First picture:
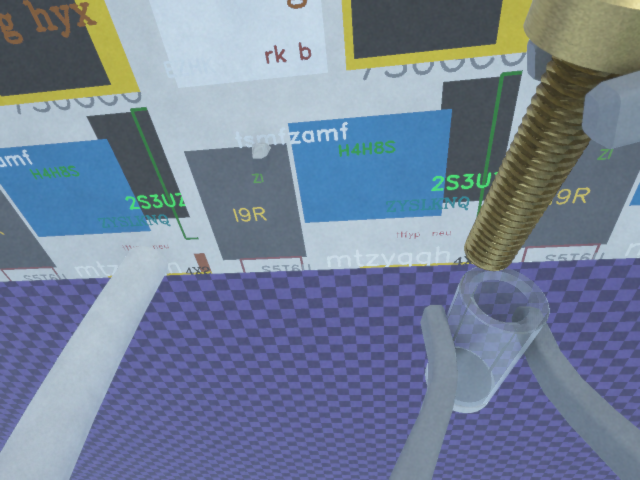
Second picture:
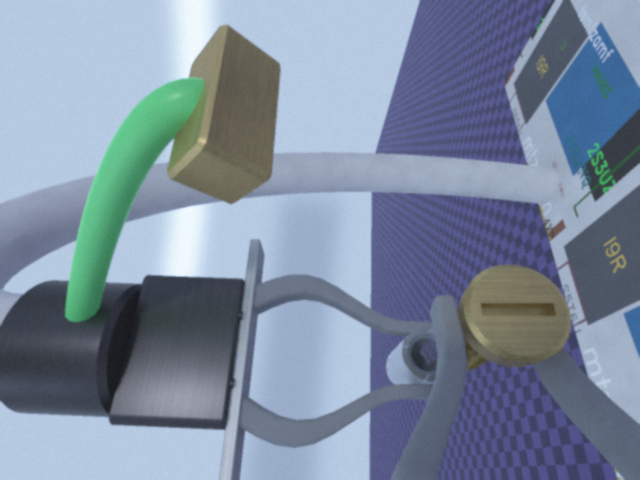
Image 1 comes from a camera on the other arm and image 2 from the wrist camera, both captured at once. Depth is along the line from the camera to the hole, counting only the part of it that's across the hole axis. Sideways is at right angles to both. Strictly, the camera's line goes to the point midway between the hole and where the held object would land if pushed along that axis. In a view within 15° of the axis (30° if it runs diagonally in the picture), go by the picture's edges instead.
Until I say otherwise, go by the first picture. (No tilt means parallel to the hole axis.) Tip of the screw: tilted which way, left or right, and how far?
4° to the left
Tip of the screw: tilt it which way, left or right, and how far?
4° to the right
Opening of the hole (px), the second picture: (428, 353)
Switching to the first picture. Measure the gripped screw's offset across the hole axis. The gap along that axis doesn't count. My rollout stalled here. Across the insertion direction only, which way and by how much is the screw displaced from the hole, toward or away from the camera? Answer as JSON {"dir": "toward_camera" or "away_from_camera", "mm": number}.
{"dir": "away_from_camera", "mm": 14.2}
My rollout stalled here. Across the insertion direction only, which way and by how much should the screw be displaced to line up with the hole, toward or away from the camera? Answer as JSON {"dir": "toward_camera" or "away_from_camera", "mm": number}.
{"dir": "toward_camera", "mm": 14.2}
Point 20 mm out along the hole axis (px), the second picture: (439, 346)
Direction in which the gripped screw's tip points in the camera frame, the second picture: [0.14, 0.43, 0.89]
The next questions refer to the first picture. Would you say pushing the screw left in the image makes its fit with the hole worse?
Yes
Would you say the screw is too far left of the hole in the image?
Yes
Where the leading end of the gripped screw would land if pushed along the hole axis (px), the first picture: (486, 255)
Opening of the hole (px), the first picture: (503, 296)
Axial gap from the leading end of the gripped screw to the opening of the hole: 1.0 mm
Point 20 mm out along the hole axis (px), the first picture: (528, 249)
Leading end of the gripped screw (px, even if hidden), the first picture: (487, 253)
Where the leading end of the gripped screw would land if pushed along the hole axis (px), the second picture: (463, 354)
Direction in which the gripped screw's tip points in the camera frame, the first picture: [0.01, 0.63, 0.78]
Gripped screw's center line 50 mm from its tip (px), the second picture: (491, 331)
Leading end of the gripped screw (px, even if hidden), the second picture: (464, 354)
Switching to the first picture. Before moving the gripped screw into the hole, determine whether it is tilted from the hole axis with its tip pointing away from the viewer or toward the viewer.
Away
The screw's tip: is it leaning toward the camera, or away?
away
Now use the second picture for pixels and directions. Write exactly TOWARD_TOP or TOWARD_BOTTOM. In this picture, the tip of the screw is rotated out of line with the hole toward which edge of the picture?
TOWARD_BOTTOM
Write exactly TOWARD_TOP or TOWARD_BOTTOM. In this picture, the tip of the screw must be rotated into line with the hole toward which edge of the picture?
TOWARD_TOP
